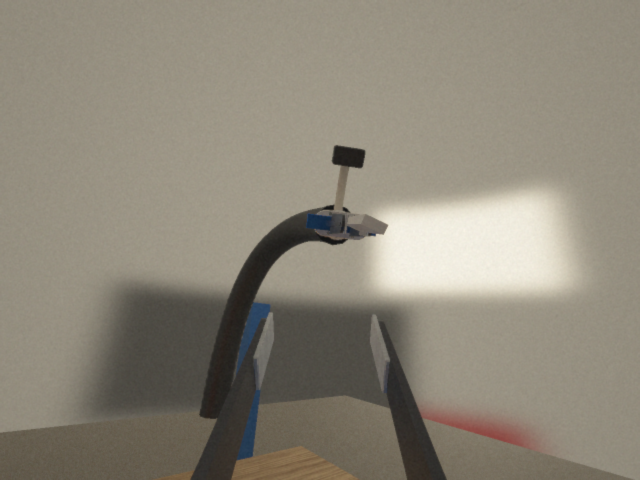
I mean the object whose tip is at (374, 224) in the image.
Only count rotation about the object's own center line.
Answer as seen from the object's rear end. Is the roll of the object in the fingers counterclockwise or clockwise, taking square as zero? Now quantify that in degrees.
18.0° counterclockwise
